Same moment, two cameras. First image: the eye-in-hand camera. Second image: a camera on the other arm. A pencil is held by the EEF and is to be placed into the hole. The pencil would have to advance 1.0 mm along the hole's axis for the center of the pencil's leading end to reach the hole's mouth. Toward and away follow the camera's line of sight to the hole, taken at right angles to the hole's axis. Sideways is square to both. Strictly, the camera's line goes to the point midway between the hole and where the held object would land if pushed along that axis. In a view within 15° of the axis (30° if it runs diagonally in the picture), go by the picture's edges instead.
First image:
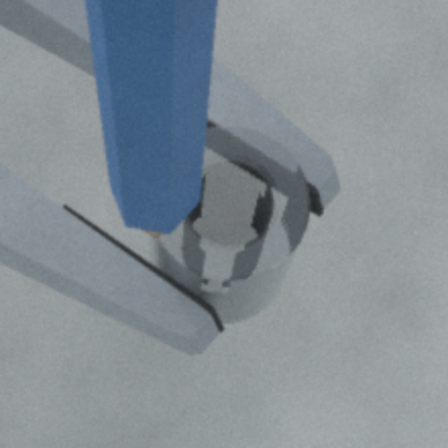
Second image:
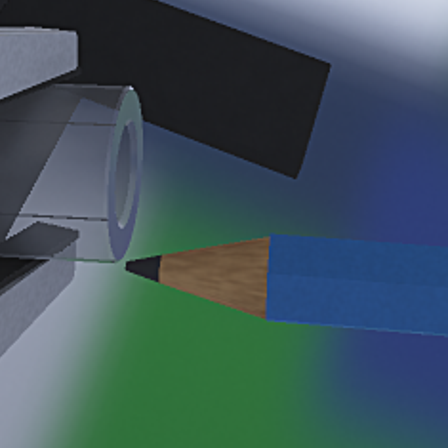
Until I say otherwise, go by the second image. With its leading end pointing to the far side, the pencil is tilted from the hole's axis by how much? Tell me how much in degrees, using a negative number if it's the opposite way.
-0.8
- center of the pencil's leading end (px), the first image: [155, 233]
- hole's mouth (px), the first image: [229, 201]
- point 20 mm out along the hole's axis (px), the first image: [239, 148]
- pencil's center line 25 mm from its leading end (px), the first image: [154, 174]
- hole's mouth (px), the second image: [126, 172]
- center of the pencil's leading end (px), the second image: [126, 266]
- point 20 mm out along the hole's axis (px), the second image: [279, 180]
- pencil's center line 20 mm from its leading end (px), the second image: [285, 278]
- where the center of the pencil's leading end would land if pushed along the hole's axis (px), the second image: [118, 265]
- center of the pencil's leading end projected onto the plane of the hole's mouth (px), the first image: [155, 235]
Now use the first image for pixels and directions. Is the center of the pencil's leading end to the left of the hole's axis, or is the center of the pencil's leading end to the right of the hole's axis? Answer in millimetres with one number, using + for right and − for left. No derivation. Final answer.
-9.5
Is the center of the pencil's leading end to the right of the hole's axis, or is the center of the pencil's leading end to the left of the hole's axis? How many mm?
9.5 mm left
